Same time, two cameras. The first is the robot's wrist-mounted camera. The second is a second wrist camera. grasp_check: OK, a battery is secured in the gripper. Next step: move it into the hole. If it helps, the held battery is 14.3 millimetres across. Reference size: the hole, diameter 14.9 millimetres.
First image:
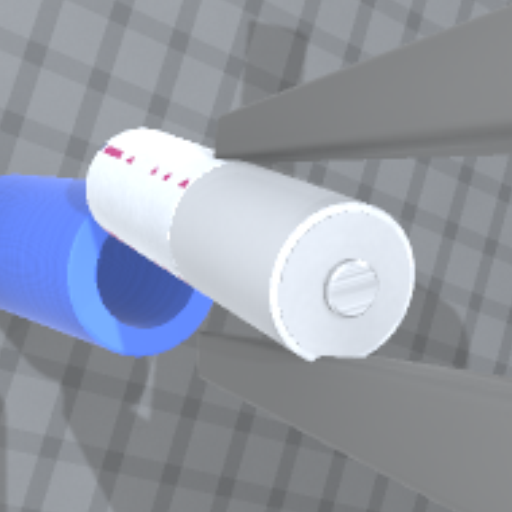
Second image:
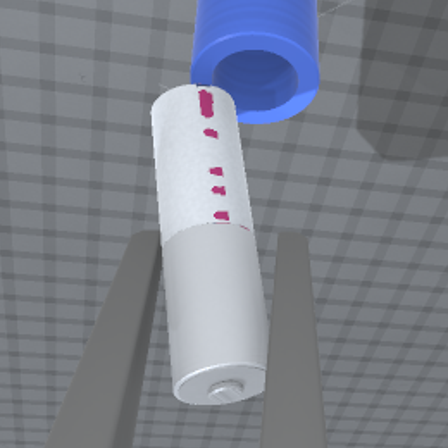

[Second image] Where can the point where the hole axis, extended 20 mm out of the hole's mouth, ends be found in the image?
(252, 171)
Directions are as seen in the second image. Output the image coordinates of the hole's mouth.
(255, 81)
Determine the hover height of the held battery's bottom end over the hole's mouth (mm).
2.4 mm
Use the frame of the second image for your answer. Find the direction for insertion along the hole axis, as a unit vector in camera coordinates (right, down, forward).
[-0.06, -0.73, 0.68]
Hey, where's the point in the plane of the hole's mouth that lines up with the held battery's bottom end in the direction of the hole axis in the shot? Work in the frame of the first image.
(130, 183)
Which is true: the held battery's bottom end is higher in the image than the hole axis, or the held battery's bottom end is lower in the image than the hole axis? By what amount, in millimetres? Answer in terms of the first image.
higher, 10.7 mm
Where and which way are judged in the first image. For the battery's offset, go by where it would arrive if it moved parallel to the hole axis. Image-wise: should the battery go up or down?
Down
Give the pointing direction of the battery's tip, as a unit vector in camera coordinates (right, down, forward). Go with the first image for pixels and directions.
[-0.41, -0.18, 0.89]
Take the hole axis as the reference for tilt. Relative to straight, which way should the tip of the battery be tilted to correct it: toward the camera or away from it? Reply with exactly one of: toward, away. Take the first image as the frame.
toward
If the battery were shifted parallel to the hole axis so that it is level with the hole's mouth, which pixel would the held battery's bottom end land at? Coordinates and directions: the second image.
(194, 99)
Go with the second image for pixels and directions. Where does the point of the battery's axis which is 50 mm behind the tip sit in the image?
(225, 386)
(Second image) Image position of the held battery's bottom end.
(193, 109)
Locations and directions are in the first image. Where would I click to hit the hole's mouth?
(148, 271)
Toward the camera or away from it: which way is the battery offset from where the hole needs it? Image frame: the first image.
Toward
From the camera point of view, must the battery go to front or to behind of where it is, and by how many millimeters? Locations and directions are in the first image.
To behind, 4.5 mm
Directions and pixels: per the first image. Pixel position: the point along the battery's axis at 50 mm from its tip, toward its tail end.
(346, 286)
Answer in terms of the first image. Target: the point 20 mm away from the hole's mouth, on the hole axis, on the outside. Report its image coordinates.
(230, 289)
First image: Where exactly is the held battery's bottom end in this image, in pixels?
(139, 184)
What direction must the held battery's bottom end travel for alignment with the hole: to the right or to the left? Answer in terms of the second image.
right
